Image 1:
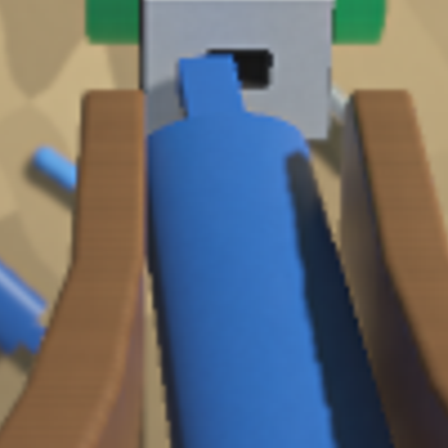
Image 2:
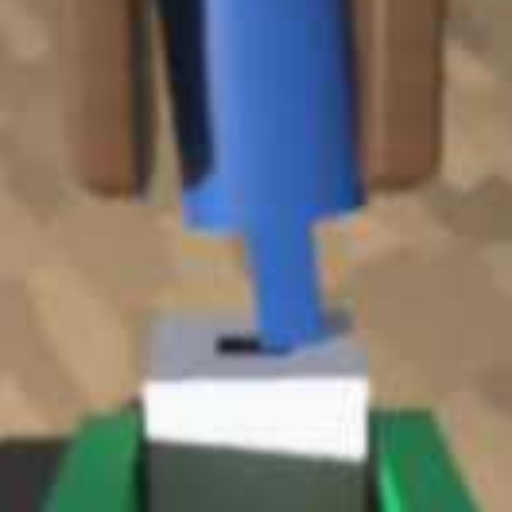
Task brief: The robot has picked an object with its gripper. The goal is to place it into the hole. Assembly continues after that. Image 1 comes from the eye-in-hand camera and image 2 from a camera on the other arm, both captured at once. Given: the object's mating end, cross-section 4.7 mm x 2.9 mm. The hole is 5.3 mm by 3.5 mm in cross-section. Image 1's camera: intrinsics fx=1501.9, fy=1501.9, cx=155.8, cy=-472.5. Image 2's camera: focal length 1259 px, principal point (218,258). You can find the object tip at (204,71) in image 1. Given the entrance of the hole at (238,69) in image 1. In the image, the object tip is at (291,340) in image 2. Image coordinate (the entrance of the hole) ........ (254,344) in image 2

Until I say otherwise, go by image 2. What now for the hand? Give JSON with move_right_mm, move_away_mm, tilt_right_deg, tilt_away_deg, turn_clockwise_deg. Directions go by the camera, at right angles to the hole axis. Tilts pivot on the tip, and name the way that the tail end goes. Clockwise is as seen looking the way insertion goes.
{"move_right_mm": -2.8, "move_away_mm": 0.0, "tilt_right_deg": 6, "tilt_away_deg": 0, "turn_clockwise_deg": 0}
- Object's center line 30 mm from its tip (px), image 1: (265,367)
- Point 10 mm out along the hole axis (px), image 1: (245,151)
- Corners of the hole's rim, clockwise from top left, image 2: (218,336), (288,335), (290,353), (218,354)
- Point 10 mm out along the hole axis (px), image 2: (251,215)
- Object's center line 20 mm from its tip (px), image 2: (260,71)
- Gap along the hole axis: 0.4 mm
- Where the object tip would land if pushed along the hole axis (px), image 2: (291,344)
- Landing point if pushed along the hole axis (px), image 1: (204,68)
